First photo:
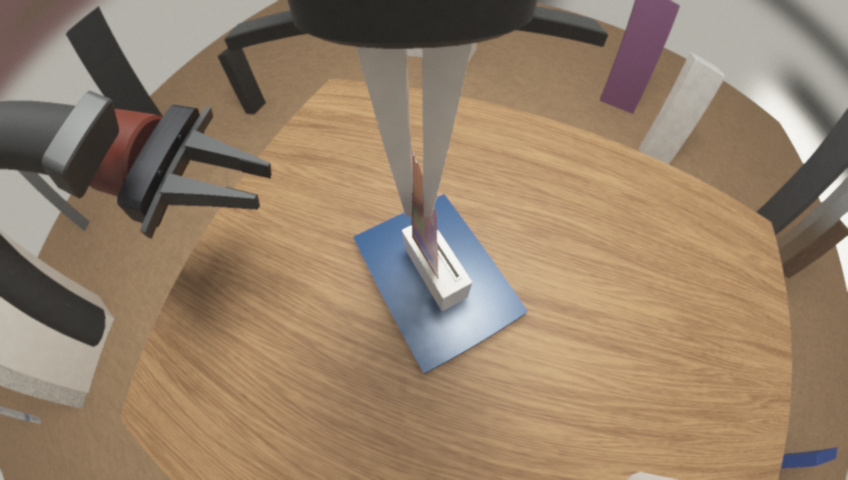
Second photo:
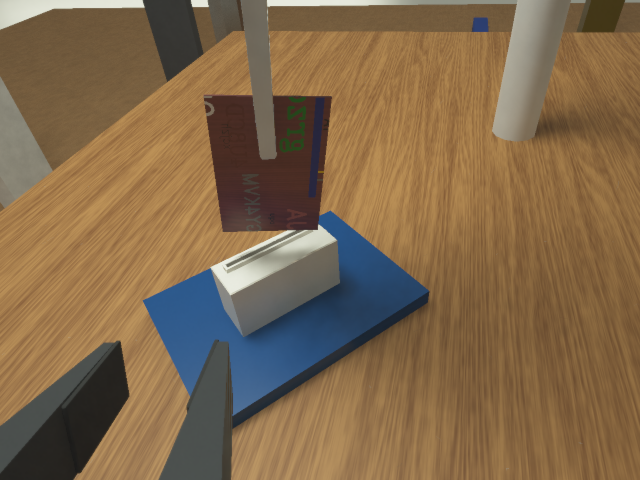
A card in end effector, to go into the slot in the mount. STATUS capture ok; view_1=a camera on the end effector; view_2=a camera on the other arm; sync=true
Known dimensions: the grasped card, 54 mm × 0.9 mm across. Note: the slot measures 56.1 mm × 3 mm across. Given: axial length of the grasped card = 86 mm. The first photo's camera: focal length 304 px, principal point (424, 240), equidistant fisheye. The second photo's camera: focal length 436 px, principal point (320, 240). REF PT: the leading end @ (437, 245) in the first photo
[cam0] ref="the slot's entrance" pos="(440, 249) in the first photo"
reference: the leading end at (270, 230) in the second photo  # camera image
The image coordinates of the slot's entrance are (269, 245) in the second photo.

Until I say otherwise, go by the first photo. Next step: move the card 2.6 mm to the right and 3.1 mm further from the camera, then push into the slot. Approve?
Not yet. Tilt the card's rear end 9° to the right and 8° further from the camera, pivoting on its leading end. Roll it 29° anticlockwise, as seen from its rear end. Then make that move, and slide it straight in.
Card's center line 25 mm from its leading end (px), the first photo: (431, 233)
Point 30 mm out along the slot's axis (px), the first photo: (440, 231)
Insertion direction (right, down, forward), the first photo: [0.04, 0.49, 0.87]
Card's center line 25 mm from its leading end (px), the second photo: (270, 199)
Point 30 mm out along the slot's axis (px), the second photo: (261, 204)
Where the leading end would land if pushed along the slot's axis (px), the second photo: (274, 247)
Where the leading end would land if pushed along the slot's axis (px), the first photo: (437, 253)
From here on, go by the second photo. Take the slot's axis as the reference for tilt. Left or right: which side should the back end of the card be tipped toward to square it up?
Left
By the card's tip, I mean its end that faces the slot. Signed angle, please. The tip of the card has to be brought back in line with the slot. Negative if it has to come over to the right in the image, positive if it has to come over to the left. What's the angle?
-6°
